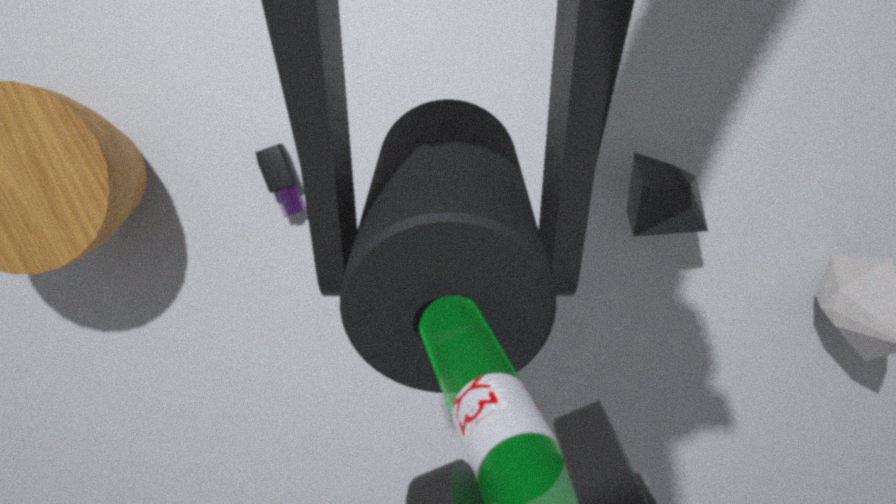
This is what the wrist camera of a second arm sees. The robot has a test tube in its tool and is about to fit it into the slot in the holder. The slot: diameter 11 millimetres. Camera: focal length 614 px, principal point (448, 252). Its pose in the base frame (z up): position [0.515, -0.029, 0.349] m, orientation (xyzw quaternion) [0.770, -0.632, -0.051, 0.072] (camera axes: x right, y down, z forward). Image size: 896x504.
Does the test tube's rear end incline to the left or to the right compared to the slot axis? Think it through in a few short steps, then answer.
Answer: Leading end at (449, 321)
30 mm back along its center line: (508, 443)
If it were straight, that would be at (449, 467)
The difference has a component of 58.4 px to the right
At about 8.44 px/mm, that's 58.4 / 8.44 = 6.9 mm
Its rear end leans asin(6.9 / 30) = 13° that way, so its leading end points to the left
Answer: Right
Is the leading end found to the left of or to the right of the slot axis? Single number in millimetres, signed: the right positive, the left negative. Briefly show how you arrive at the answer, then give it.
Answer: Leading end at (449, 321), slot at (445, 324)
Gap along the axis ≈ 2.9 mm
Pushed straight in, it lands at (449, 311)
Its miss has a component of 4.0 px to the right
Scale that way ≈ 5.99 px/mm
Offset = 4.0 / 5.99 = 0.7 mm
Answer: 0.7
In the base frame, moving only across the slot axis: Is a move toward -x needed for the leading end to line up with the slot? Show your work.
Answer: Move to the right ≈ -0.7 mm, along [0.19, -0.98, 0.01]
Move away from the viewer ≈ 2.7 mm, along [-0.93, -0.19, -0.32]
x: -0.7 × 0.19 + 2.7 × -0.93 = -2.6 mm
Answer: Yes
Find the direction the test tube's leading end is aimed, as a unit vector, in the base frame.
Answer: [0.17, 0.26, -0.95]
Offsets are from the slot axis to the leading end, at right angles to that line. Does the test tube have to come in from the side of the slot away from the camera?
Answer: No
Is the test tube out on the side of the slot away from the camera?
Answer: No
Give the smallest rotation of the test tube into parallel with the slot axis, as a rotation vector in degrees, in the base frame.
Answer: [-11, -8, -4]
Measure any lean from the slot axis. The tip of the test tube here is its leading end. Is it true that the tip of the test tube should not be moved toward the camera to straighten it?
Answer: No
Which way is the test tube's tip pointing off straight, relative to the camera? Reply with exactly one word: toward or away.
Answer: away
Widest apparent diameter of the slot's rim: 65 px
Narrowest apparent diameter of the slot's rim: 53 px
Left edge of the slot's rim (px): (412, 324)
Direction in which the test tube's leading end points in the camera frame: [-0.23, -0.38, 0.90]
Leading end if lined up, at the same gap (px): (445, 335)
